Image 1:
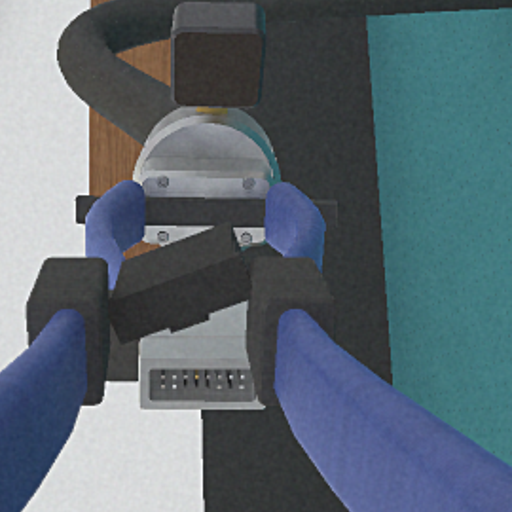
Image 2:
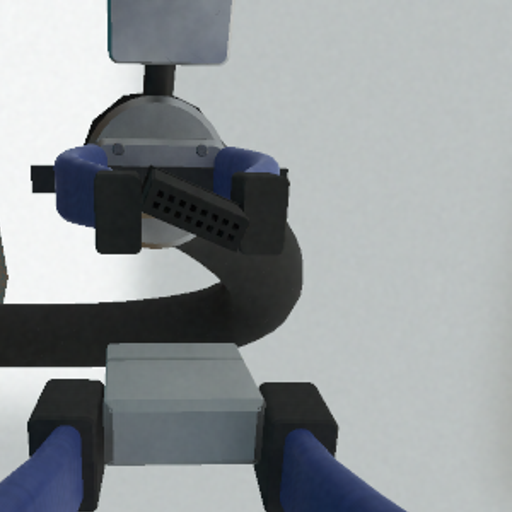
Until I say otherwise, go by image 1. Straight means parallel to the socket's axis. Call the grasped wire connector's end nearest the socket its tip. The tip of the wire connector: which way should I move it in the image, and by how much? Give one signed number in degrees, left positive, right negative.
1.9°

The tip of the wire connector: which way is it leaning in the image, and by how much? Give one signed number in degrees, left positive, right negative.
-1.9°

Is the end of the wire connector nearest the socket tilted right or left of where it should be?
right

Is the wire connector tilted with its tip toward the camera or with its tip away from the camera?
It's tilted 2.2° with its tip away from the camera.

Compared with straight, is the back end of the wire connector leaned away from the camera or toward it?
Toward the camera

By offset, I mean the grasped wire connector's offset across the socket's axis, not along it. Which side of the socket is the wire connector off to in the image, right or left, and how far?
Left, 2 mm

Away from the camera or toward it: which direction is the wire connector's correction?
Away from the camera.

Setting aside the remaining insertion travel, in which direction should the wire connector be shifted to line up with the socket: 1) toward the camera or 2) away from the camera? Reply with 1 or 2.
2

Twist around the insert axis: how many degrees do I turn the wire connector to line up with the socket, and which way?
22.0°, clockwise

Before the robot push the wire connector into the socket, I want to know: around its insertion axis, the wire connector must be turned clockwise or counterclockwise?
Clockwise

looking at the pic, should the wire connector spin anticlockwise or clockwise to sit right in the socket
clockwise

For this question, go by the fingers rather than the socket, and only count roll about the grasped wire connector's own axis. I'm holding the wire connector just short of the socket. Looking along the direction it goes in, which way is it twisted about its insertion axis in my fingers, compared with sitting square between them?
Counterclockwise

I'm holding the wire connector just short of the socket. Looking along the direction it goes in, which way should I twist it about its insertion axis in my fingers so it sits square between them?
Clockwise
